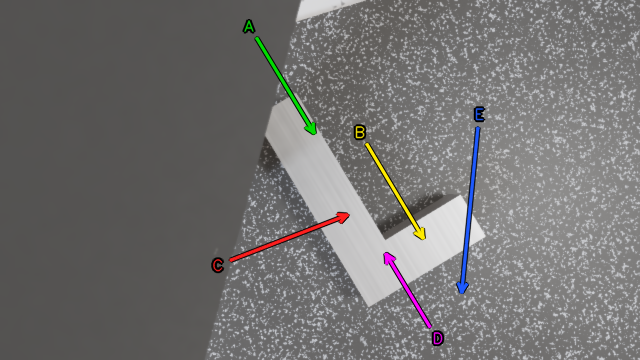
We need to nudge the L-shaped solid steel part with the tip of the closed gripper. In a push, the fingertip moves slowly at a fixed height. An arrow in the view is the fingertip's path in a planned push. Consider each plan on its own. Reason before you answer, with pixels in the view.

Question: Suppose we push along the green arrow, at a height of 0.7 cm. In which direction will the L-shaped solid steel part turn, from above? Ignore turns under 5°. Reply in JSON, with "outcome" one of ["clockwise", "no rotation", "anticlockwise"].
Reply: Center of mass: (359, 209)
Path: (256, 38) to (313, 132)
The line of the push goes through the center of mass.
That leaves almost no lever to turn it.
Answer: {"outcome": "no rotation"}

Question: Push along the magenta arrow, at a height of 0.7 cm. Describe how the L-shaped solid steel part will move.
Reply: Center of mass: (359, 209)
Path: (429, 326) to (386, 254)
The line of the push goes through the center of mass.
That leaves almost no lever to turn it.
Answer: It slides along with almost no turn.
